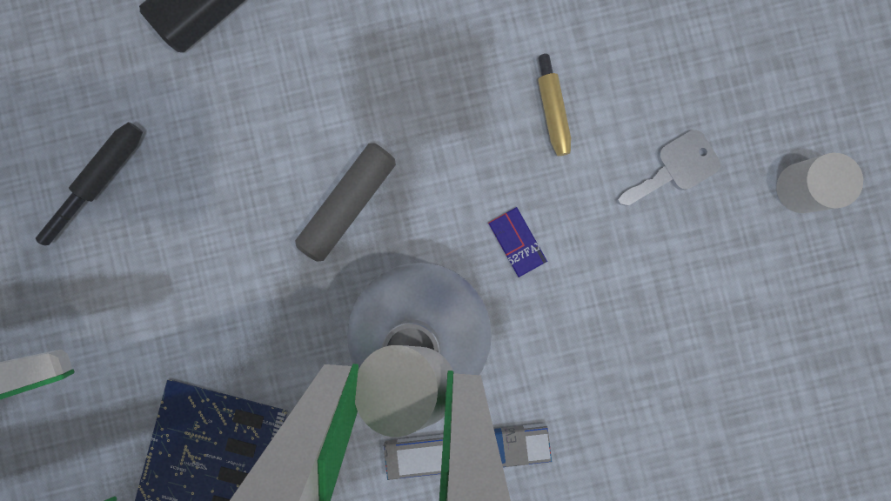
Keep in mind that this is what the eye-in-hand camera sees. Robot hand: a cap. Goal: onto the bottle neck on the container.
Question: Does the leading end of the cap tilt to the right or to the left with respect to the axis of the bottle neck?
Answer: Right
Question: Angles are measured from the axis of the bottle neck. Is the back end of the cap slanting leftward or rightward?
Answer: It slants leftward.
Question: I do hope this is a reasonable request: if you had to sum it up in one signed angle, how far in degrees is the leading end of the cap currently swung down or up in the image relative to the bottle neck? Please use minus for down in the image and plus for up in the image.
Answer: -9°
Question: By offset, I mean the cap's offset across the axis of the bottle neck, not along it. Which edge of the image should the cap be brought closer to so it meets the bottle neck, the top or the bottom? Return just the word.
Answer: top
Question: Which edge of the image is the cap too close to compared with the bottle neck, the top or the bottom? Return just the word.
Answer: bottom
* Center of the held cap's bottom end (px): (418, 386)
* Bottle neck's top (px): (410, 352)
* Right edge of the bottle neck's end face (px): (439, 352)
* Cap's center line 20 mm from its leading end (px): (397, 389)
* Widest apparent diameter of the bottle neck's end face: 59 px
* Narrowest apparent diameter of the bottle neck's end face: 58 px
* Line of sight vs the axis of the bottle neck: 10 degrees
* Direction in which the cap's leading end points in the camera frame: [0.25, 0.19, 0.95]
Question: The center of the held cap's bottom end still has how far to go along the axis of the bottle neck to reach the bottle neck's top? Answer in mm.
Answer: Unclear when looking along the axis: about 0 to 15 mm. A look from the side would help.
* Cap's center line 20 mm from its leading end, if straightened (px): (414, 402)
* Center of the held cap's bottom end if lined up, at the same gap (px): (408, 355)
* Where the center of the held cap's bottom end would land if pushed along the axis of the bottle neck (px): (419, 382)
